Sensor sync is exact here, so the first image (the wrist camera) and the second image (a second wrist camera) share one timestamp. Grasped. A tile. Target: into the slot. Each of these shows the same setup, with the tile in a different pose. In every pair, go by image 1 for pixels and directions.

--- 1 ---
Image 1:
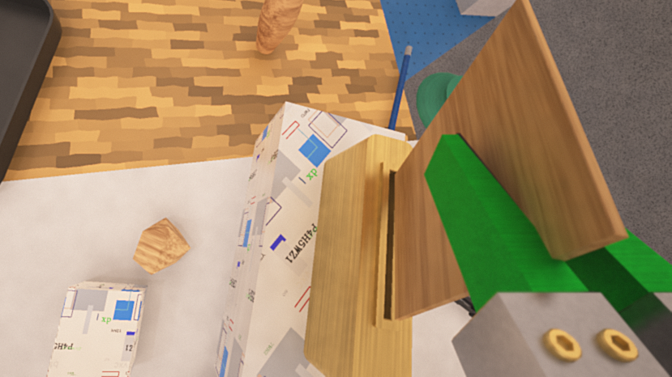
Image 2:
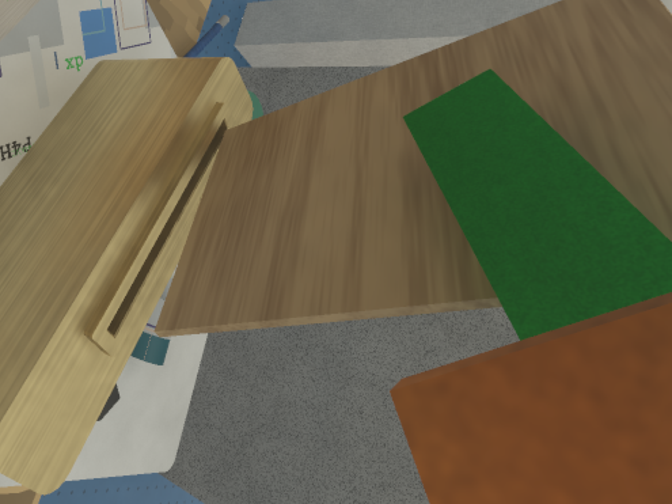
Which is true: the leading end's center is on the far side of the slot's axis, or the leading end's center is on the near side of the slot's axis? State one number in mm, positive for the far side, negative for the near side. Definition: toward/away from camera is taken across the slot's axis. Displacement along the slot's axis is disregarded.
-2.6

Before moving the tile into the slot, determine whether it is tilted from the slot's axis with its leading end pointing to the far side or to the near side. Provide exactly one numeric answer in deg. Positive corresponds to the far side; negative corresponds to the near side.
13

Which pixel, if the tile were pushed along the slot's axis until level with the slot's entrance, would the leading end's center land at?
[385, 238]

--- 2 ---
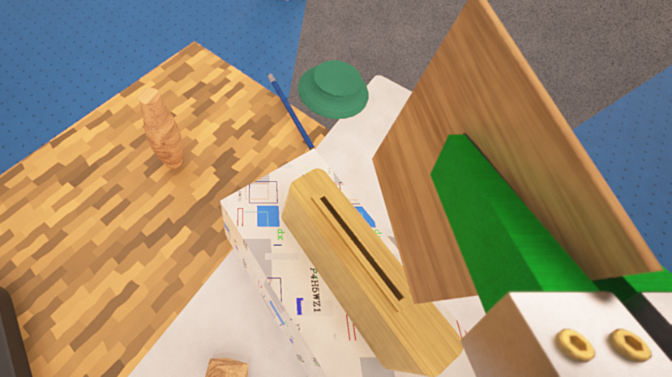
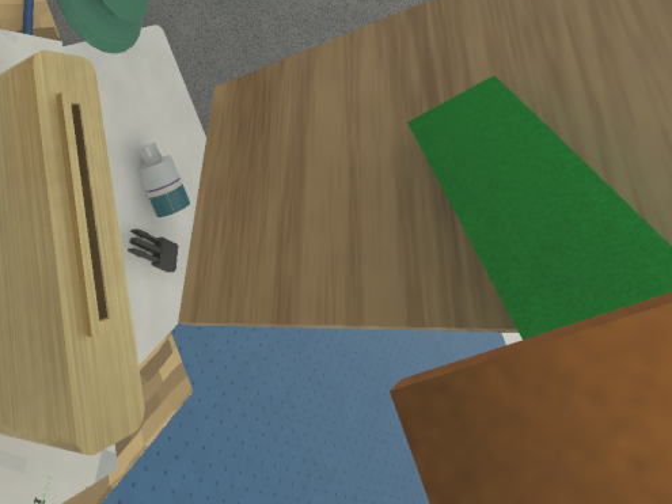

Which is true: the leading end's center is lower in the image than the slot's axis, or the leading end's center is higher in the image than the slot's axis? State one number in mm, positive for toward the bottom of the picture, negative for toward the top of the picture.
2.1

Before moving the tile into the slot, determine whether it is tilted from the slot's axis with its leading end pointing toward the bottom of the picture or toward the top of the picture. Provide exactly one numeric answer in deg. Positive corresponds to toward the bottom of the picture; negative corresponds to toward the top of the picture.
-3

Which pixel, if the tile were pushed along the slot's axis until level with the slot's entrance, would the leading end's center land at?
[362, 247]

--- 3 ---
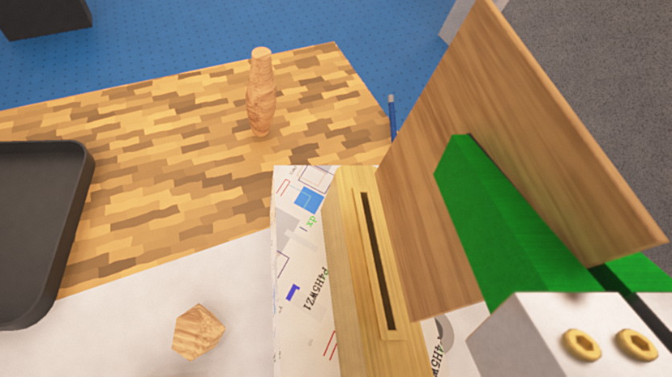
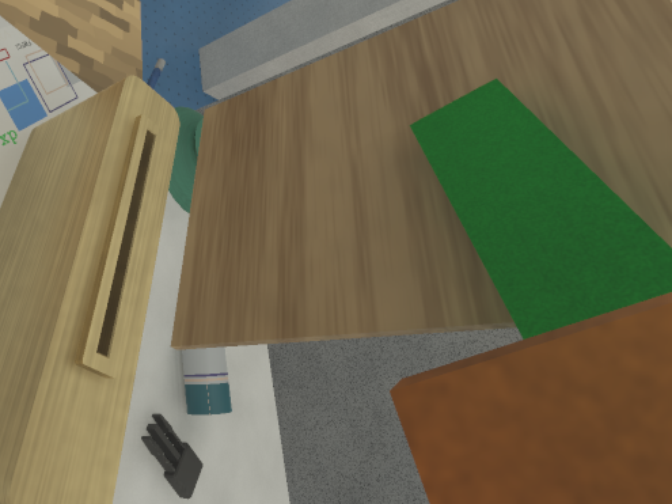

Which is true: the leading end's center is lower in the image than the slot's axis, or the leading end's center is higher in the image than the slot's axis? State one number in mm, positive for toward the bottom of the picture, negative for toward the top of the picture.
0.6

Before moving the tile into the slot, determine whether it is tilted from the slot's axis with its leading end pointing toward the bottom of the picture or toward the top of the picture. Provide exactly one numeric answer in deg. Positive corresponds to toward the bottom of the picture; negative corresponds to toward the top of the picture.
0

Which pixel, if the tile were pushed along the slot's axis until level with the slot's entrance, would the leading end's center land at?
[376, 253]
